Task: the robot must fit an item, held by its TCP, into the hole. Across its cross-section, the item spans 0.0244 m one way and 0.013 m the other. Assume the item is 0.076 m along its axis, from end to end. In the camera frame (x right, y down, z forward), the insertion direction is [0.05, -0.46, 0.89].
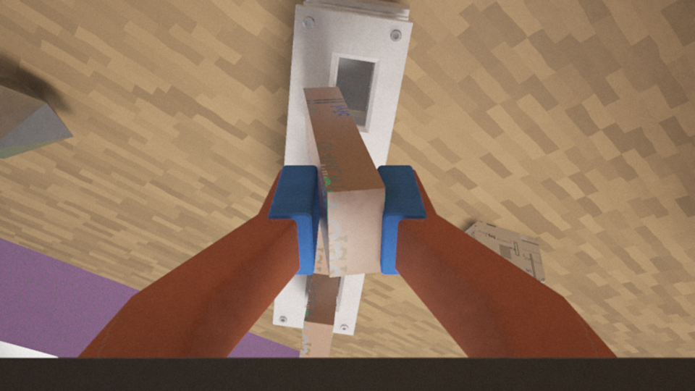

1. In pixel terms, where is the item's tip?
(321, 118)

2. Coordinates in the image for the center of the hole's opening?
(351, 94)

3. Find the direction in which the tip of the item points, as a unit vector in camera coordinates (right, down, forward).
[-0.16, -0.51, 0.85]

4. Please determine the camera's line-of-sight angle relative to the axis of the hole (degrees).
14

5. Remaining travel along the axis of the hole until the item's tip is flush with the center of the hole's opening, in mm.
Unclear from nearly end-on: about 0 to 18 mm. A look from the side would settle it.

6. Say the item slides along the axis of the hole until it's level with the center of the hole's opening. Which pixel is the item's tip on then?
(325, 108)

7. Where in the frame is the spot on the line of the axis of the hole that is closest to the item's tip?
(349, 103)

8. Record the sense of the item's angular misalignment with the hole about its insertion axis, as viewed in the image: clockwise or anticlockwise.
anticlockwise

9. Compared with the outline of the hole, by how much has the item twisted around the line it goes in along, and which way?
Anticlockwise, 8°.

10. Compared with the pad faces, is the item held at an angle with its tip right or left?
left

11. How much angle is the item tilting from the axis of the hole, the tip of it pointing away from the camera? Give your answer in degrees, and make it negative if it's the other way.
-1

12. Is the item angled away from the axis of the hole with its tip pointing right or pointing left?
left

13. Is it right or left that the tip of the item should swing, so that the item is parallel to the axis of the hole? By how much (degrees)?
12° right

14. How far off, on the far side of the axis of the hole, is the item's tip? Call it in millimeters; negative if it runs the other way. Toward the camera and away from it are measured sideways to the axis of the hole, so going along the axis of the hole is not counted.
8.6

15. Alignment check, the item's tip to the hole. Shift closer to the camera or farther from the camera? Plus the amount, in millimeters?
8.6 mm closer
